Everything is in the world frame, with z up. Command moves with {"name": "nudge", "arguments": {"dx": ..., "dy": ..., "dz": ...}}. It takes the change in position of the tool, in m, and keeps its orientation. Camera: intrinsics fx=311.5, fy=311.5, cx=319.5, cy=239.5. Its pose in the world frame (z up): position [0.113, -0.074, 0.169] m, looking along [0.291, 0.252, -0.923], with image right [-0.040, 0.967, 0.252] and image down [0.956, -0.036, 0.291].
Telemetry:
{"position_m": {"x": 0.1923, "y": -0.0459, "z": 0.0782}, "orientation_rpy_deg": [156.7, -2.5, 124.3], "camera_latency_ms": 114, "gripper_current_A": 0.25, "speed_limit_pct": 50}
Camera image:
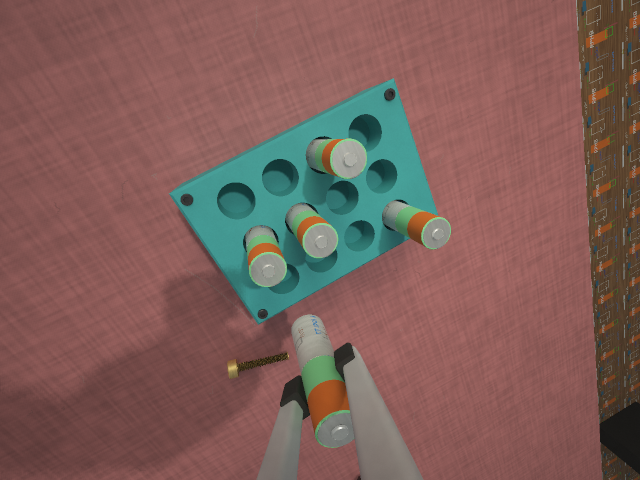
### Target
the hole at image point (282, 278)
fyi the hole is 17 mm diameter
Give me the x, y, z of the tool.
{"x": 0.1923, "y": -0.0459, "z": 0.0782}

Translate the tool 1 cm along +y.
{"name": "nudge", "arguments": {"dx": 0.0000, "dy": 0.0100, "dz": 0.0000}}

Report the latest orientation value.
[156.7, -2.5, 124.3]
